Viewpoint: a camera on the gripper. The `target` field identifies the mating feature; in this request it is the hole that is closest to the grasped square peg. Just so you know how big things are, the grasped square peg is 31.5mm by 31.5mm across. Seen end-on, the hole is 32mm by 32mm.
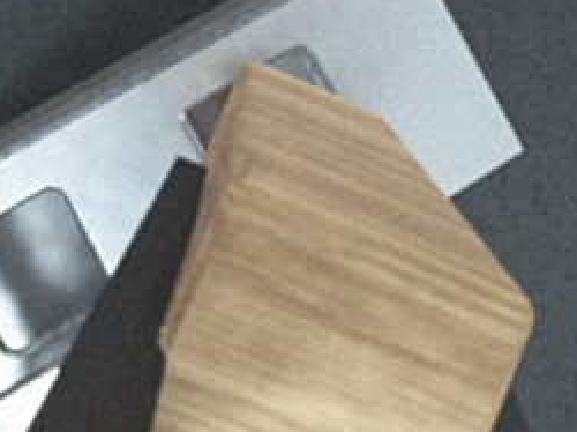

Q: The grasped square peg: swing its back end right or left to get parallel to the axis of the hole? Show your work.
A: Tip at (287, 160)
50 mm back along its center line: (299, 248)
If it were straight, that would be at (331, 231)
The difference has a component of 31.0 px left
At about 7.12 px/mm, that's 31.0 / 7.12 = 4.4 mm
Its back end leans asin(4.4 / 50) = 5° that way, so its tip points right
Answer: right
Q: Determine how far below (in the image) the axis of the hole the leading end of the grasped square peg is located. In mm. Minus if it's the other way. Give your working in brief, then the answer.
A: Tip at (287, 160), hole at (277, 143)
Gap along the axis ≈ 18.1 mm
Pushed straight in, it lands at (277, 144)
Its miss has a component of 0.7 px down in the image
Scale that way ≈ 4.64 px/mm
Offset = 0.7 / 4.64 = 0.2 mm
Answer: +0.2
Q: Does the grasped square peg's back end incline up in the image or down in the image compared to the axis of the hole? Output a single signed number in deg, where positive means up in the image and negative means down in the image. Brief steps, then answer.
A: Tip at (287, 160)
50 mm back along its center line: (299, 248)
If it were straight, that would be at (331, 231)
The difference has a component of 15.7 px down in the image
At about 7.43 px/mm, that's 15.7 / 7.43 = 2.1 mm
Its back end leans asin(2.1 / 50) = 2° that way, so its tip points up in the image
Answer: -2
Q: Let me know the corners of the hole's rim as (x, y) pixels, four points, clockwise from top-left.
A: (177, 116), (305, 44), (373, 170), (247, 247)
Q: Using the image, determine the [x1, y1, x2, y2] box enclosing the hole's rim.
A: [177, 44, 373, 247]
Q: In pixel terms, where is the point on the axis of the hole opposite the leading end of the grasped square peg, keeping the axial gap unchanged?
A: (287, 160)
